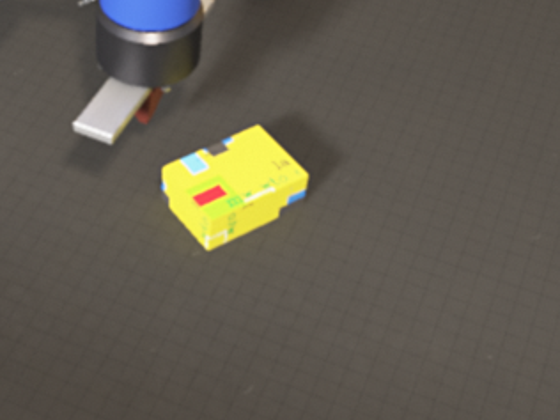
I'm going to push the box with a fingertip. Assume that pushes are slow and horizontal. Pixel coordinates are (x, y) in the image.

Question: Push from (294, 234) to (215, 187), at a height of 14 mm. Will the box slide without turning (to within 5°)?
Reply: No.
